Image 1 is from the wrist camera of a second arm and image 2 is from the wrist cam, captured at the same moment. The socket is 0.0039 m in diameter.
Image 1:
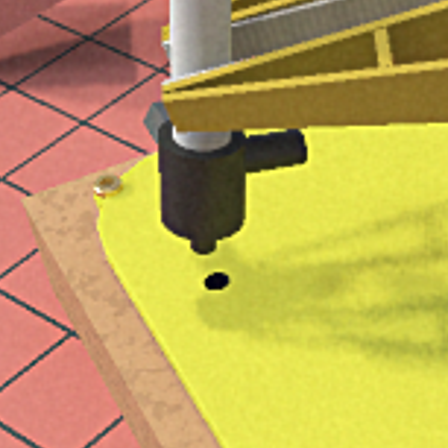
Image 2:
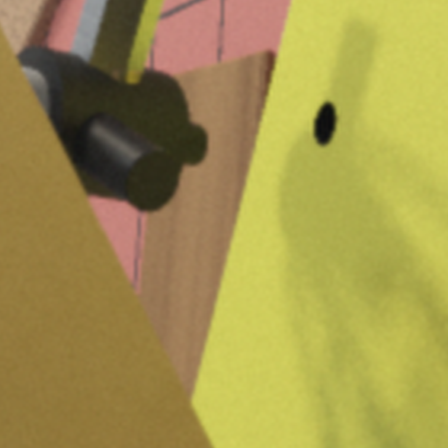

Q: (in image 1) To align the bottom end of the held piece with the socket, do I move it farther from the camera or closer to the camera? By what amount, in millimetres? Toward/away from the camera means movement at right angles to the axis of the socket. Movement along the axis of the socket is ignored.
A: Farther, 5 mm

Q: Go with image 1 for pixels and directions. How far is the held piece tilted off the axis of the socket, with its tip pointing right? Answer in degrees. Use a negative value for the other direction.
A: -10

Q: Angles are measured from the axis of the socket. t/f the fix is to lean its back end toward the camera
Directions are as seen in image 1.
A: true
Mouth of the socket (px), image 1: (216, 281)
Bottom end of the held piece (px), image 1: (203, 247)
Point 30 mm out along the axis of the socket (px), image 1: (176, 107)
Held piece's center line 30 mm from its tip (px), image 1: (200, 46)
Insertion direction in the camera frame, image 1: [0.05, 0.65, 0.76]
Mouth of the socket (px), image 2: (324, 123)
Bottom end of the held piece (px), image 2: (196, 145)
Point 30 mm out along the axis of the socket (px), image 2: (8, 55)
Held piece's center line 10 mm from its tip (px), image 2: (100, 127)
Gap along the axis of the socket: 11 mm
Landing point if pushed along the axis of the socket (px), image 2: (302, 167)
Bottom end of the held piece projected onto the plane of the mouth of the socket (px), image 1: (216, 303)

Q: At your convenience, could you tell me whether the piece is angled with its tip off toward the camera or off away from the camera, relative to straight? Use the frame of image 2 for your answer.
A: Away
